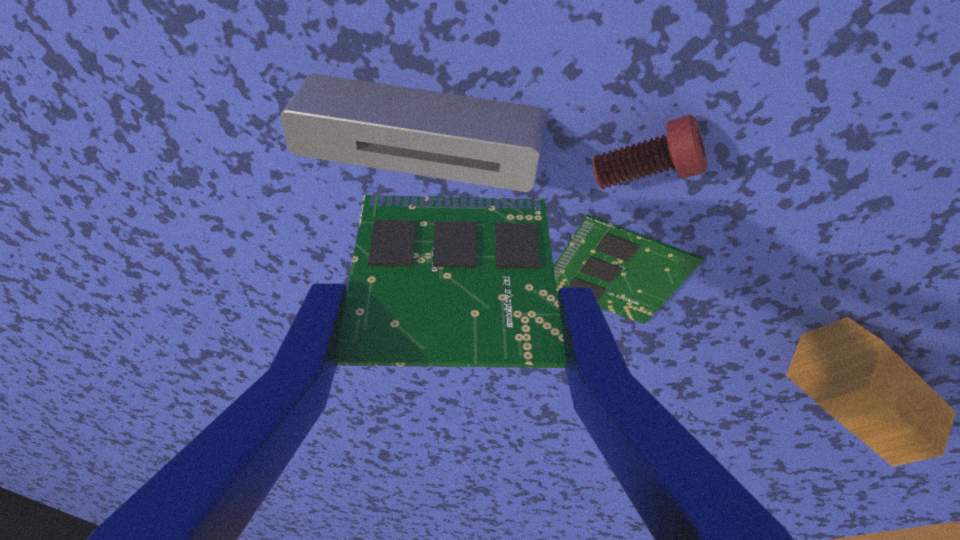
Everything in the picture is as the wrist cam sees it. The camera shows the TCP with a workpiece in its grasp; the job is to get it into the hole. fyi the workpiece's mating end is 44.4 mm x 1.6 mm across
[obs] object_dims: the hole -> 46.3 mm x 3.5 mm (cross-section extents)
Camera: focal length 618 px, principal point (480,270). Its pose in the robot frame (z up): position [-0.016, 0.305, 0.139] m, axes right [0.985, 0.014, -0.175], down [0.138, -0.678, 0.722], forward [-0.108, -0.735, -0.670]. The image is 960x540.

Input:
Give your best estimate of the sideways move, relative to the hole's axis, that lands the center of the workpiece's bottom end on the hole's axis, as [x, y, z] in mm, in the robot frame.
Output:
[-17.4, -19.1, 0.0]
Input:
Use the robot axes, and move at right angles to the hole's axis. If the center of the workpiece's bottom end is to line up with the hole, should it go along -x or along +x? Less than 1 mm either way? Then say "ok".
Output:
-x
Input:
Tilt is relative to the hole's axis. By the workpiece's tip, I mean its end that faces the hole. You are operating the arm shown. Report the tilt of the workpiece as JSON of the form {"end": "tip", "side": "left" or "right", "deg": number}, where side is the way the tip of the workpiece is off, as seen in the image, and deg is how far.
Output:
{"end": "tip", "side": "left", "deg": 11}
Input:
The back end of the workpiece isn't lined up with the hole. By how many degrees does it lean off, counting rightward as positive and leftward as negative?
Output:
+11°
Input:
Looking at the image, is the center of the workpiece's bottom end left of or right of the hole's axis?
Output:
right
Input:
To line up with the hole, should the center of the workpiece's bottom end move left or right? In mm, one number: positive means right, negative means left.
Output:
-11.0
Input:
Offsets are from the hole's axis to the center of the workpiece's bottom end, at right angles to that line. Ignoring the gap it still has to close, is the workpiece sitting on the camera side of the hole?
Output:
Yes
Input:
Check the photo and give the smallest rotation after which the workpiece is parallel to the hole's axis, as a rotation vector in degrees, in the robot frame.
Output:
[0, -11, 0]
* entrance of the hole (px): (427,156)
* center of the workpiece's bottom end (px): (454,199)
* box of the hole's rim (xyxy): [355, 140, 500, 172]
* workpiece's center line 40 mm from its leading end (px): (452,329)
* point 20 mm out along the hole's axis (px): (411,197)
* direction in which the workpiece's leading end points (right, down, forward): [-0.02, -0.74, 0.67]
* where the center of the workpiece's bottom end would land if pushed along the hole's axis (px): (482,109)
